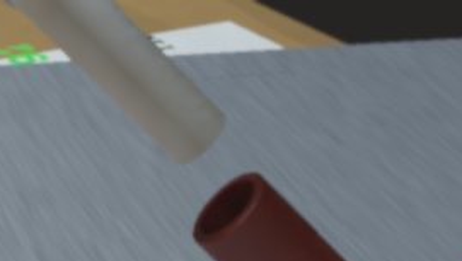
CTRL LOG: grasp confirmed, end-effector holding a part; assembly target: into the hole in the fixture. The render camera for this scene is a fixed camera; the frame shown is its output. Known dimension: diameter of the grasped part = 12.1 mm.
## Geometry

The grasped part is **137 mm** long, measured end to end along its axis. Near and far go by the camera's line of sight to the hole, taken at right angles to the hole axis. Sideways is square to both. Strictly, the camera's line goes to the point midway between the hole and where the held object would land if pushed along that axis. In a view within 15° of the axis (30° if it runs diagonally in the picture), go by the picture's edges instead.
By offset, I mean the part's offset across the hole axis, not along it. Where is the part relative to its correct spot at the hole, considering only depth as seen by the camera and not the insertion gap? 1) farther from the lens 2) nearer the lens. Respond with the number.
2
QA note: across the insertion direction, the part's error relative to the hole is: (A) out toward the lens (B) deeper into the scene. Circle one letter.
A
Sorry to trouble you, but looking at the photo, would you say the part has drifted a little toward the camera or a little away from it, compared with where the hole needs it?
toward
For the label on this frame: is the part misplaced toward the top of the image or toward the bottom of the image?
Top
